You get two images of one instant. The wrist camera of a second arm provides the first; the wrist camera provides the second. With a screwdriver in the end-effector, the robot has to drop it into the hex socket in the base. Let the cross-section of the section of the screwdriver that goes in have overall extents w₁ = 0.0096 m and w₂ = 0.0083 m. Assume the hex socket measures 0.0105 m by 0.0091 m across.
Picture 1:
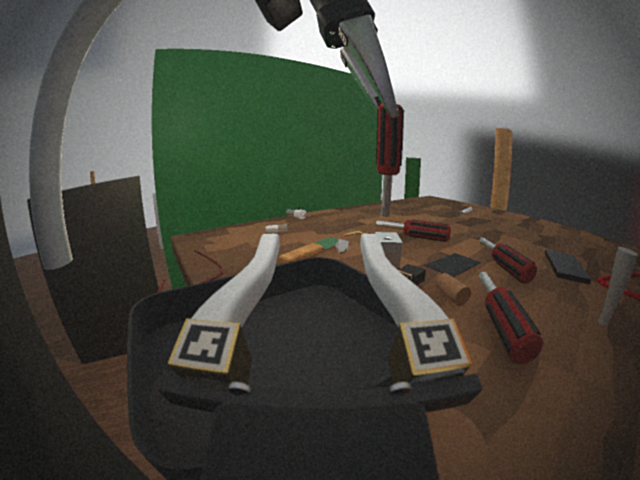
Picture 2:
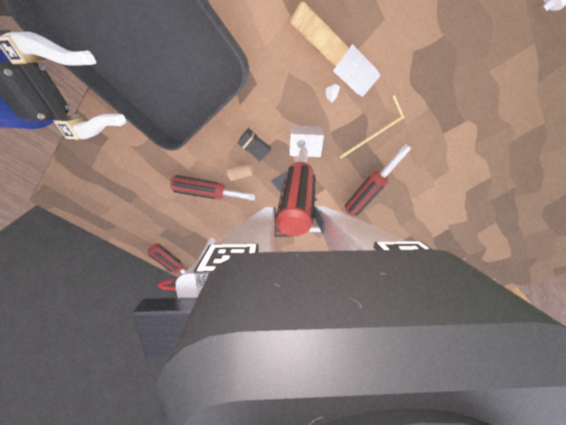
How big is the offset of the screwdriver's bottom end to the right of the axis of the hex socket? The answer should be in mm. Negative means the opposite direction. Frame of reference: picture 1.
-4.1
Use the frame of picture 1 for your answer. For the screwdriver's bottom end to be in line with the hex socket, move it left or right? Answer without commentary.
right
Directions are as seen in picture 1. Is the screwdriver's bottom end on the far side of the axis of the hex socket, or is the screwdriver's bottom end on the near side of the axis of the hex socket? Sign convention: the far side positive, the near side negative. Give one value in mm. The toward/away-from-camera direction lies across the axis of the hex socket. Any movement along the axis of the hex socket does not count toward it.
+0.8
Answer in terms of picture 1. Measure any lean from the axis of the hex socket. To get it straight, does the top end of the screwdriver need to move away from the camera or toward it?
Away
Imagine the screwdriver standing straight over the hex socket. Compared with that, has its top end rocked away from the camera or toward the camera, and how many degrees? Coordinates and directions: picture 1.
Toward the camera, 6 degrees.
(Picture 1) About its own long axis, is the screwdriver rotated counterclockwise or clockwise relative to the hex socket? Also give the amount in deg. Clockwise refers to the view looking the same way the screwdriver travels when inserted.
Can't tell exactly from this view: somewhere between 11 degrees clockwise and 18 degrees counterclockwise. A closer look or another angle would help.
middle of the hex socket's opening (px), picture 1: [387, 238]
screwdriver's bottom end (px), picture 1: [385, 215]
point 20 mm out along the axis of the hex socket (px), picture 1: [388, 220]
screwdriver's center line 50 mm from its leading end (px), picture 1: [388, 170]
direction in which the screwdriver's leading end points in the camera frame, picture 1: [0.01, 0.91, 0.41]
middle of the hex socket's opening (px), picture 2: [301, 144]
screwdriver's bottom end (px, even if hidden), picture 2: [303, 150]
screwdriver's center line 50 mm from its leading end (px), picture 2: [300, 174]
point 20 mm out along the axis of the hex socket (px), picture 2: [301, 151]
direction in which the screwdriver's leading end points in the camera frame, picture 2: [0.13, -0.65, 0.75]
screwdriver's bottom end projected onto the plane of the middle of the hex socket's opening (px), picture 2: [302, 141]
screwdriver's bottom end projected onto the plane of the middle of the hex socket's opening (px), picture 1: [383, 238]
